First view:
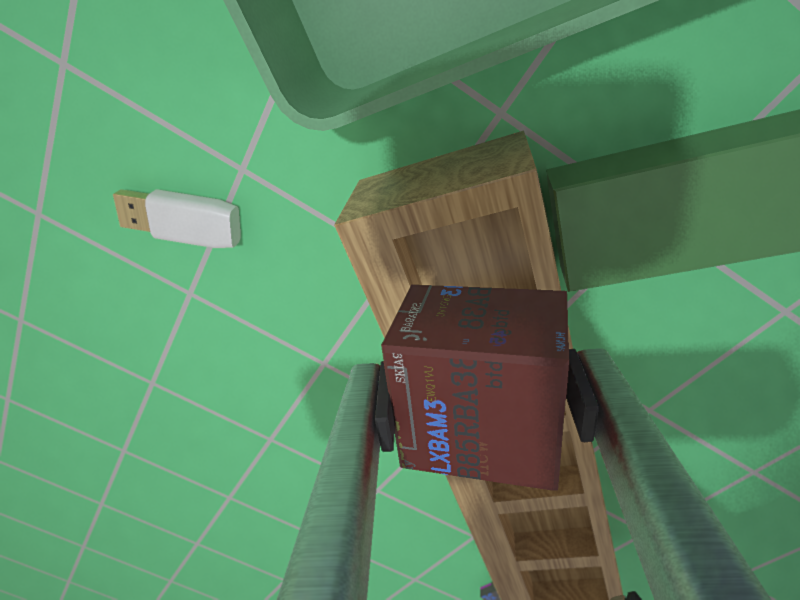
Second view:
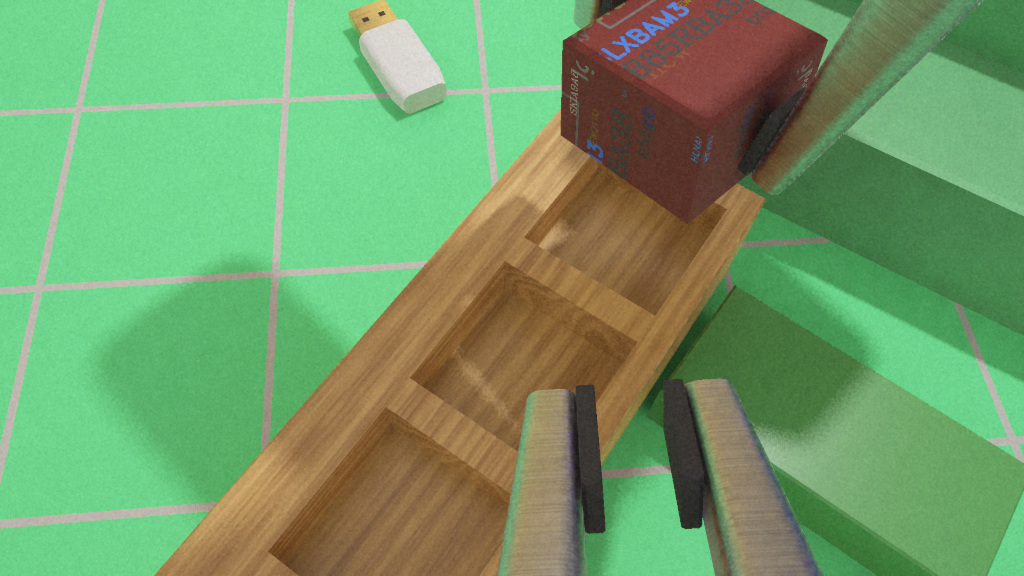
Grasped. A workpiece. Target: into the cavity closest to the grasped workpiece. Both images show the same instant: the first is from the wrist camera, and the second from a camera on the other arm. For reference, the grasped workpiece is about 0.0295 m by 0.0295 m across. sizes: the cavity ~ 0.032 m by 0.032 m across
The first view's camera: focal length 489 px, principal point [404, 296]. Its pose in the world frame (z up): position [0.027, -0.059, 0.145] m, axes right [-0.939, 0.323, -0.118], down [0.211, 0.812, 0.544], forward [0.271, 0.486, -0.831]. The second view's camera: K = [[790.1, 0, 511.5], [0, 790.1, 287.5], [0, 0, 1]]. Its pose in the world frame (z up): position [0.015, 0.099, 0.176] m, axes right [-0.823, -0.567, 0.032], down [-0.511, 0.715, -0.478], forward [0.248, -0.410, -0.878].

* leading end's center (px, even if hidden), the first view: [487, 347]
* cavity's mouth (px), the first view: [469, 277]
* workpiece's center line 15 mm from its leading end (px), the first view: [477, 395]
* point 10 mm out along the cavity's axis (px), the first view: [469, 298]
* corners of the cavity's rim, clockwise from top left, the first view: [392, 239], [517, 207], [542, 314], [429, 336]
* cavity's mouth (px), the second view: [627, 223]
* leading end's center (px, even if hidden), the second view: [676, 139]
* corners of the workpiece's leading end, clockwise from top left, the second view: [567, 138], [667, 68], [786, 139], [685, 221]
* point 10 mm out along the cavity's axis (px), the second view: [635, 196]
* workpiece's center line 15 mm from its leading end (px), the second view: [688, 72]
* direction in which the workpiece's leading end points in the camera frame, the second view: [0.03, 0.59, 0.81]
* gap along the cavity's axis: 31 mm
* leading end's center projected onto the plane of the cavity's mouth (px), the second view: [645, 231]
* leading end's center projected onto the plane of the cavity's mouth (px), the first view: [484, 272]
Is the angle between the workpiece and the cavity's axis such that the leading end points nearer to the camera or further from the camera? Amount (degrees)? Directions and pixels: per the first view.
further, 2.1°
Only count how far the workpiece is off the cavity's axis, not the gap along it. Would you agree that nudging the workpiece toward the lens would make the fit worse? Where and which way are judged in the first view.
Yes
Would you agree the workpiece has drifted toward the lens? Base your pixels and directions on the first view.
Yes
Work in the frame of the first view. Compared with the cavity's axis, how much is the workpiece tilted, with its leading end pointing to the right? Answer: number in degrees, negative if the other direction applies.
8.0
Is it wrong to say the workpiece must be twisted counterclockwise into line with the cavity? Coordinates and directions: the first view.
No
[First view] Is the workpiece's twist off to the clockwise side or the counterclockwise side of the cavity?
clockwise
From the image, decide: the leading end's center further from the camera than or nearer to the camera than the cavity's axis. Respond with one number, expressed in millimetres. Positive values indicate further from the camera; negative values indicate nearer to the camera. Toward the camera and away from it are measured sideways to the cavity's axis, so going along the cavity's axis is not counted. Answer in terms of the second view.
-1
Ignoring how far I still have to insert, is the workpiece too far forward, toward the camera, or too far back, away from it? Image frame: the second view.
It's too far forward.
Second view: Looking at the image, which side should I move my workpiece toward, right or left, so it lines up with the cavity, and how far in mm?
Left, 4 mm
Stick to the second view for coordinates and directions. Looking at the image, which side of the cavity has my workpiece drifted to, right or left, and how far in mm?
Right, 4 mm
